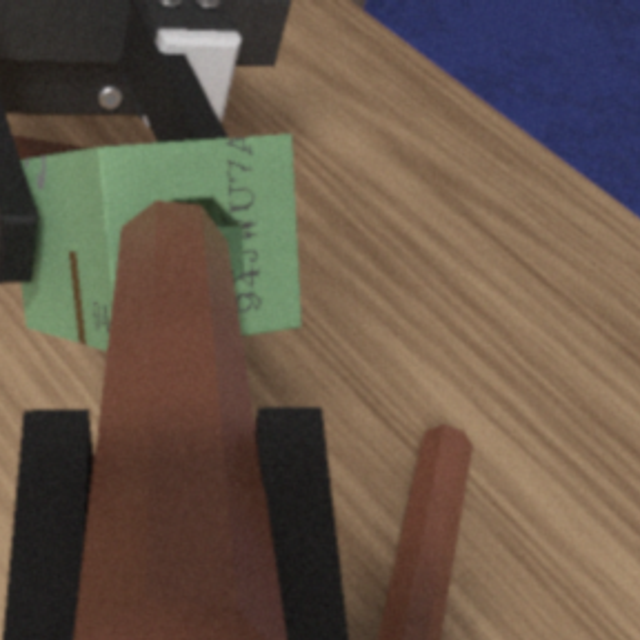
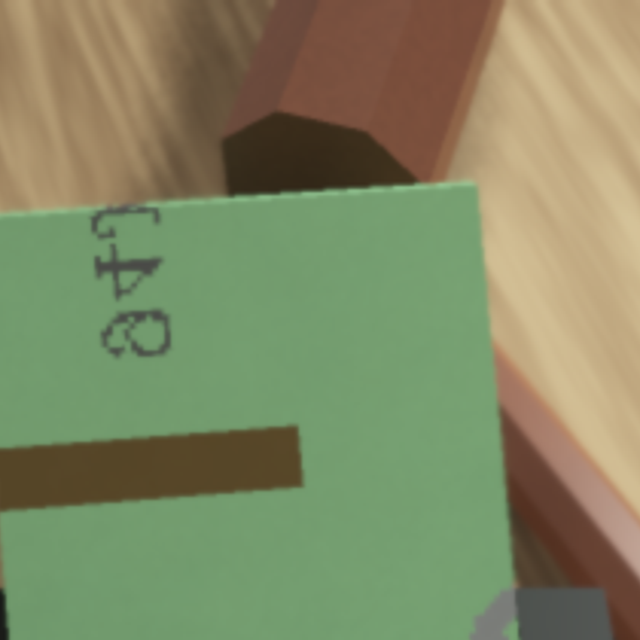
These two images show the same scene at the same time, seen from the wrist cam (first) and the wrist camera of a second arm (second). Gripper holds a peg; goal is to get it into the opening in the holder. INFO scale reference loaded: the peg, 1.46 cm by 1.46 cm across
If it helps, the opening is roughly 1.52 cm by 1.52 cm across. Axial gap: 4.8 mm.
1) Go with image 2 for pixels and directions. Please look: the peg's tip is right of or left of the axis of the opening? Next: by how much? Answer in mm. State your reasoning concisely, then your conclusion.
Leading end at (323, 192), opening at (242, 270)
Gap along the axis ≈ 4.8 mm
Pushed straight in, it lands at (330, 261)
Its miss has a component of 88.5 px right
Scale that way ≈ 14.44 px/mm
Offset = 88.5 / 14.44 = 6.1 mm
So: right, 6.1 mm

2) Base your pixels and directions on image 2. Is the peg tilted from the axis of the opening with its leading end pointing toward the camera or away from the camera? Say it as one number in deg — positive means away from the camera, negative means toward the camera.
-19

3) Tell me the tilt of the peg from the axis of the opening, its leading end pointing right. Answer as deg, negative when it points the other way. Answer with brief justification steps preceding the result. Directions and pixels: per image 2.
Leading end at (323, 192)
10 mm back along its center line: (365, 77)
If it were straight, that would be at (310, 48)
The difference has a component of 54.1 px right
At about 14.29 px/mm, that's 54.1 / 14.29 = 3.8 mm
Its back end leans asin(3.8 / 10) = 22° that way, so its leading end points left
So: -22

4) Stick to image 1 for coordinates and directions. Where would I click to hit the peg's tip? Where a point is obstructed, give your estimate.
(171, 255)

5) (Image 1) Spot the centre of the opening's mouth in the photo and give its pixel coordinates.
(197, 253)

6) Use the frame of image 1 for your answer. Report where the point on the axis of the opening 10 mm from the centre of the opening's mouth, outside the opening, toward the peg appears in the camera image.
(228, 255)

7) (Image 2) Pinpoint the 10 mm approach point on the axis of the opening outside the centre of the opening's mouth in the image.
(229, 126)

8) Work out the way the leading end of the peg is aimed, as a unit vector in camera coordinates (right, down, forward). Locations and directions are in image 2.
[-0.31, 0.91, -0.27]

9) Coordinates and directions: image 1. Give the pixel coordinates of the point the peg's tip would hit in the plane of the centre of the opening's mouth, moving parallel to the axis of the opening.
(157, 254)
